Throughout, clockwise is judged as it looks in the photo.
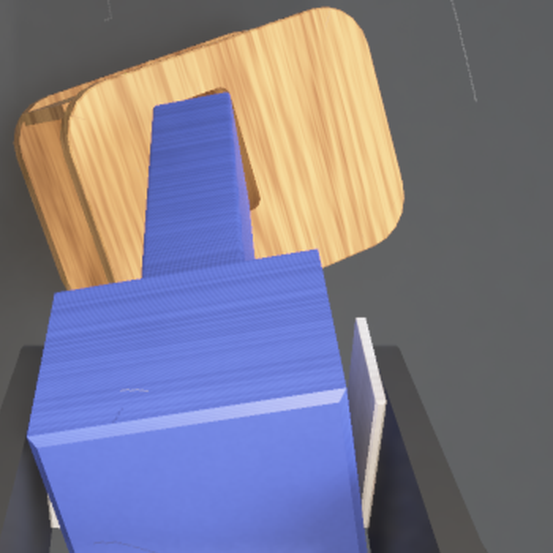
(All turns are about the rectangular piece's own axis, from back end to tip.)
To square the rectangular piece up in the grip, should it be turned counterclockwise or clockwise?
Clockwise
